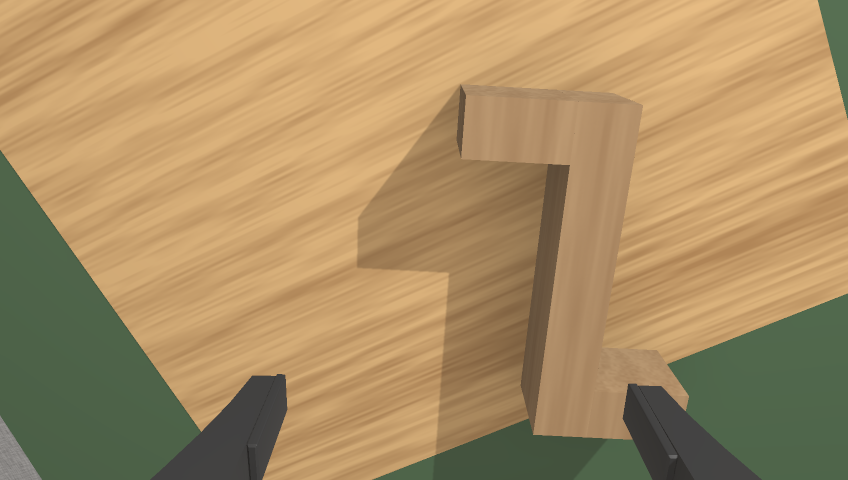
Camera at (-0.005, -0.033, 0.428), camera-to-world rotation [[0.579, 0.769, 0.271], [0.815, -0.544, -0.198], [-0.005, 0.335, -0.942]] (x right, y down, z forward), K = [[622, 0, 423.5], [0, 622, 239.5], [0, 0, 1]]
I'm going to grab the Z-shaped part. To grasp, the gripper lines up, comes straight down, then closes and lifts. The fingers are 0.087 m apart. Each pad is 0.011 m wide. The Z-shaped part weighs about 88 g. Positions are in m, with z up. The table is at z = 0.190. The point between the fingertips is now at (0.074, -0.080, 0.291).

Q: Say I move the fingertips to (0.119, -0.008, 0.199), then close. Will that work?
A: No

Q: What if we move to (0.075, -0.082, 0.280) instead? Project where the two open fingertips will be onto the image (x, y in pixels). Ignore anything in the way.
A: (291, 375) and (607, 384)

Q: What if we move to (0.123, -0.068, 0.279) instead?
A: (433, 465) and (730, 472)

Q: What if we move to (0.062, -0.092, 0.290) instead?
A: (219, 382) and (557, 391)

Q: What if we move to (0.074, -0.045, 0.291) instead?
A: (394, 322) and (747, 332)

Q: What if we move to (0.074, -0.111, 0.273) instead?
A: (218, 409) and (513, 416)

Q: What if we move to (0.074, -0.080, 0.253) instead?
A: (312, 323) and (588, 330)
